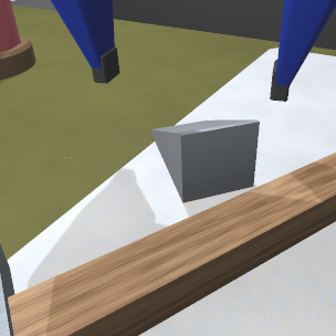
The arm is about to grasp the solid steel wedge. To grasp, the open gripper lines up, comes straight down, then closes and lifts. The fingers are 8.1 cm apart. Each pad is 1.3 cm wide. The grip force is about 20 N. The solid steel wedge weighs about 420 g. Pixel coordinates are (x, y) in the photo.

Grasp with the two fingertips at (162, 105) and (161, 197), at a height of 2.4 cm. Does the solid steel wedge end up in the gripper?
No
